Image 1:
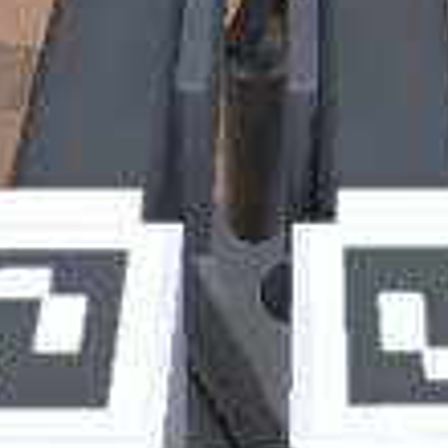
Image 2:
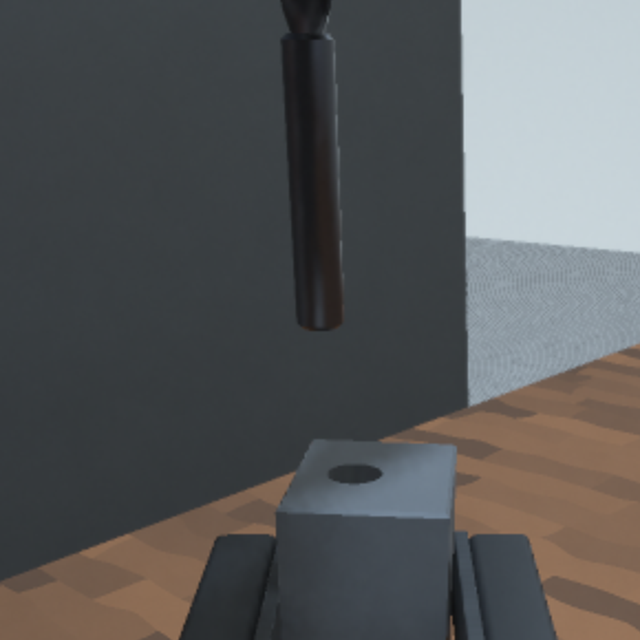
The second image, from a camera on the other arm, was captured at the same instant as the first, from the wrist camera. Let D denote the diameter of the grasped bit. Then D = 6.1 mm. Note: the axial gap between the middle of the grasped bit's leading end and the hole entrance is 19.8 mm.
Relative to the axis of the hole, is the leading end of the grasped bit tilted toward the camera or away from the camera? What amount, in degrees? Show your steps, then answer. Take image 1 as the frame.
If it were straight, the grasped bit would be seen about 27° from end-on
It's seen about 25° from end-on
Its rear end leans 27 - 25 = 2° toward the camera, so its leading end points away from the camera
=> 2° away
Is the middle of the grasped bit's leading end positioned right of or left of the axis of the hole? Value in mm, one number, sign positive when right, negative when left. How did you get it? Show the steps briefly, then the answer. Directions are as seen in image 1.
Leading end at [256, 217], hole at [295, 292]
Gap along the axis ≈ 19.8 mm
Pushed straight in, it lands at [257, 304]
Its miss has a component of 37.6 px left
Scale that way ≈ 9.26 px/mm
Offset = 37.6 / 9.26 = 4.1 mm
=> -4.1
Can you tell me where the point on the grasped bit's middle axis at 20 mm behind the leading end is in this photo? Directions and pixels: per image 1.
[256, 123]
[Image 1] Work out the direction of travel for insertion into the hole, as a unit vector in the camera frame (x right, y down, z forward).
[-0.06, 0.63, 0.77]
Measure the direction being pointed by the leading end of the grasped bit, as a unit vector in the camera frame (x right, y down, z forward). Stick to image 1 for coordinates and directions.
[-0.07, 0.60, 0.80]
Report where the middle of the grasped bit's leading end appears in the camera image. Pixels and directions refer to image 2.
[320, 326]
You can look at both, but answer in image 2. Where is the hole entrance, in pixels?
[354, 473]
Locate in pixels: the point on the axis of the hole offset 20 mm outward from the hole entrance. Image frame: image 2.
[352, 327]
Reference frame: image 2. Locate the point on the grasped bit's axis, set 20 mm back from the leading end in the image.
[313, 161]
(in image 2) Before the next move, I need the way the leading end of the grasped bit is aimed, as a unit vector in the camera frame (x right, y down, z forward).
[-0.02, 0.90, 0.43]
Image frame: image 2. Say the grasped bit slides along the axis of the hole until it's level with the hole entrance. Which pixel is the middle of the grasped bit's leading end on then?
[324, 470]
